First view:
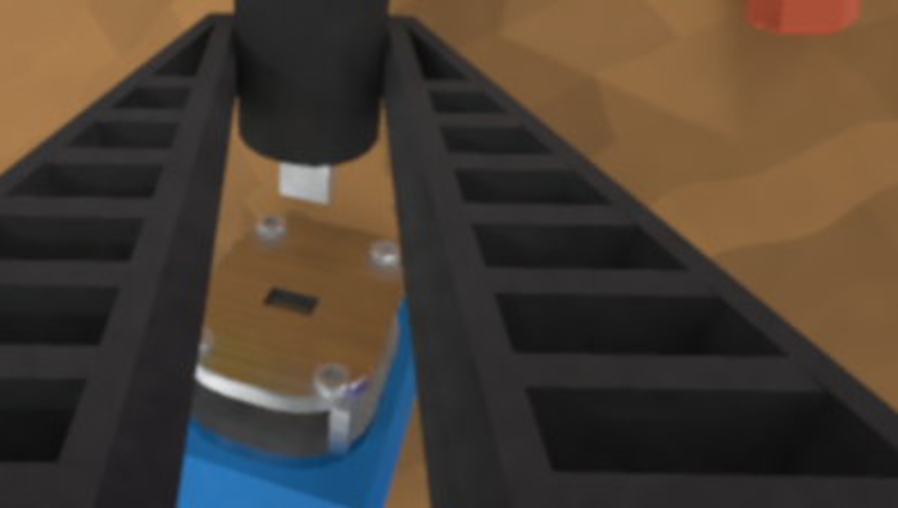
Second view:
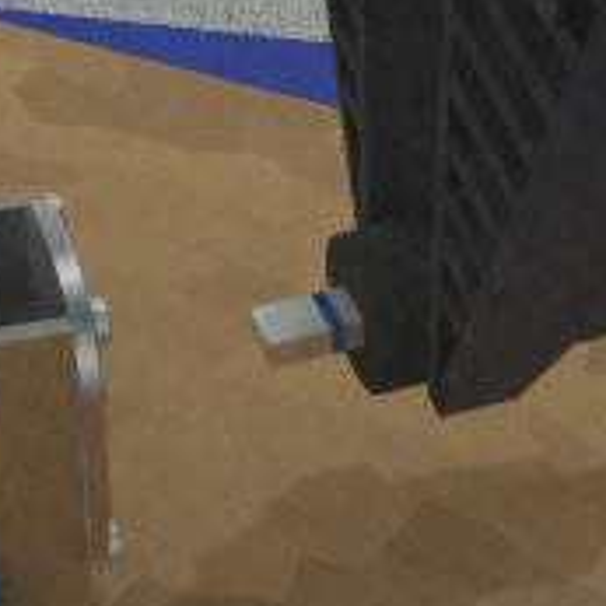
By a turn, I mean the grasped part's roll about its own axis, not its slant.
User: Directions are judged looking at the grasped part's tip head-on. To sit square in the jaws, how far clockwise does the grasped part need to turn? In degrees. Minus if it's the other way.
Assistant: 18
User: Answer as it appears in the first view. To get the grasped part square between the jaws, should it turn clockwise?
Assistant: no
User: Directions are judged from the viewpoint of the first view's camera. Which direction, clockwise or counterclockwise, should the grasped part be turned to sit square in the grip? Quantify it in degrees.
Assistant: 18° counterclockwise
